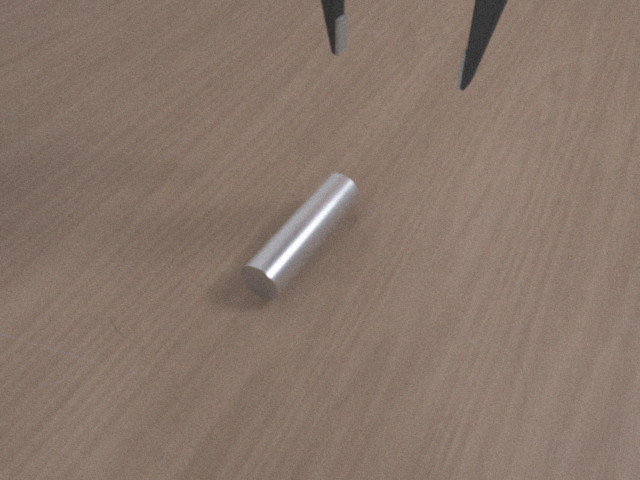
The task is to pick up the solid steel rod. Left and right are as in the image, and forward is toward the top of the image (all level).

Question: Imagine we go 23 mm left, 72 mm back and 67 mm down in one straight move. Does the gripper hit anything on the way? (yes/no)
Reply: yes
